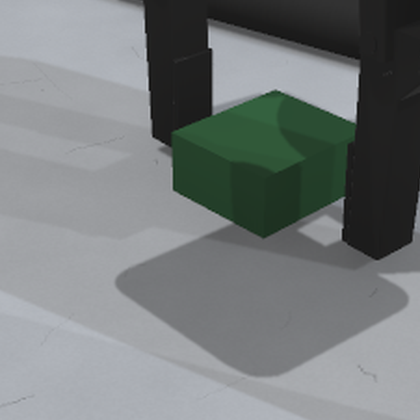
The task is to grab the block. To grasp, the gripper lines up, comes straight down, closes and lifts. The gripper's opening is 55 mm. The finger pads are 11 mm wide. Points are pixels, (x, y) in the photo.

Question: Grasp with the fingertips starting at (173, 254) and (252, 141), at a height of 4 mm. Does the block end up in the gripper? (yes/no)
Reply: no
